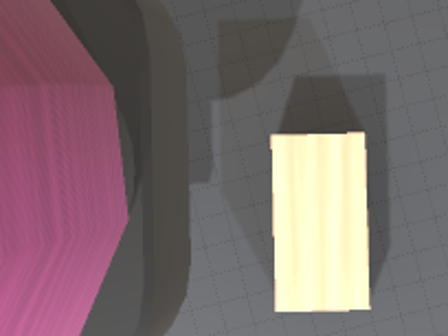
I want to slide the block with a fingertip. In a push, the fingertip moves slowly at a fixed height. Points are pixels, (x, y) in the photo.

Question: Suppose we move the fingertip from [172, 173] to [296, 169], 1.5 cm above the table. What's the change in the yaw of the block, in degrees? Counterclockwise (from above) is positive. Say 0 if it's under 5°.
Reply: -16
